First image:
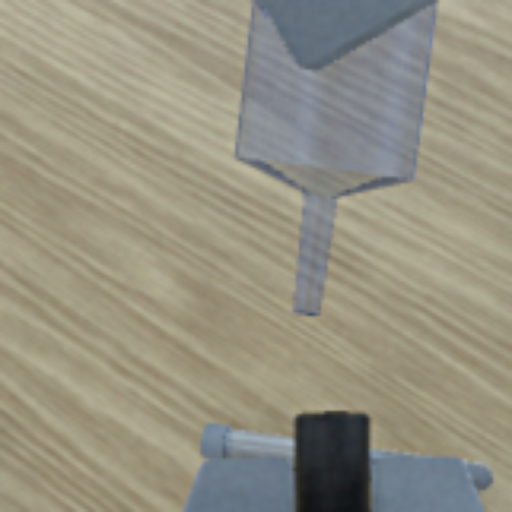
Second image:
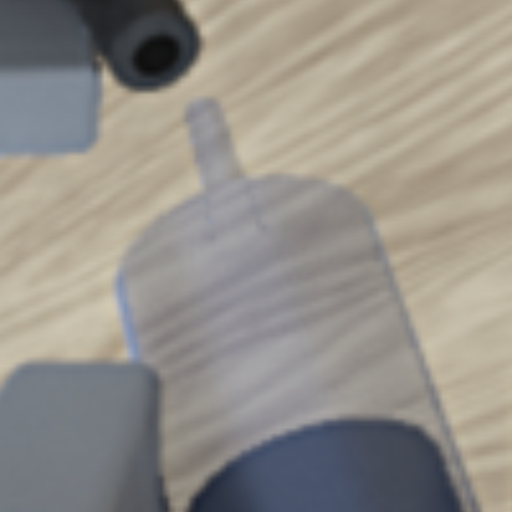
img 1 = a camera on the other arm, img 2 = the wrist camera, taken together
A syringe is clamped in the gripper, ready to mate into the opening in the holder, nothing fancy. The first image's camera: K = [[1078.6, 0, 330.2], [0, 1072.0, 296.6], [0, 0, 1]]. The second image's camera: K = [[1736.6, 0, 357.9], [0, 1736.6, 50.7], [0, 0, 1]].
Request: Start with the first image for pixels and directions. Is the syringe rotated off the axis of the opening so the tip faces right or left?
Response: left
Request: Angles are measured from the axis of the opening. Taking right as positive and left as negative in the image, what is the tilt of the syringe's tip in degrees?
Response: -8°
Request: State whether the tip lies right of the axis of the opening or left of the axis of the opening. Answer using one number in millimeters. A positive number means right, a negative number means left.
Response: -3
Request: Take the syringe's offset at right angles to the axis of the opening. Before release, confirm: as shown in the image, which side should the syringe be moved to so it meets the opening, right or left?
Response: Right
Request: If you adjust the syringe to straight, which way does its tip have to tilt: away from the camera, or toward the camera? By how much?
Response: Toward the camera, 7 degrees
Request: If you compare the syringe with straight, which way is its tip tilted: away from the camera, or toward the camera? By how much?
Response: Away from the camera, 7 degrees
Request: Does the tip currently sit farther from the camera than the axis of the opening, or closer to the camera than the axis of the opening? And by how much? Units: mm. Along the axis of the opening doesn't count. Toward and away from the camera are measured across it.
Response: 0 mm
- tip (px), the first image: [306, 313]
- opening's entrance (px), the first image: [332, 414]
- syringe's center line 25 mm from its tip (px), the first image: [332, 102]
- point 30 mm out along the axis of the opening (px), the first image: [329, 162]
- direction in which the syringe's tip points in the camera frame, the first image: [-0.12, 0.99, 0.09]
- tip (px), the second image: [201, 109]
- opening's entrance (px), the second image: [156, 55]
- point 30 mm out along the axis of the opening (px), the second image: [281, 275]
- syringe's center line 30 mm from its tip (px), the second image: [287, 400]
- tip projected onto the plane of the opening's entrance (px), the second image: [156, 30]
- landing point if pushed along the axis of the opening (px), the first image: [307, 414]
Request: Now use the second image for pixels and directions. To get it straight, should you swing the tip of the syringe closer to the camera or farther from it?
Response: farther
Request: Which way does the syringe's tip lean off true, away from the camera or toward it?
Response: Toward
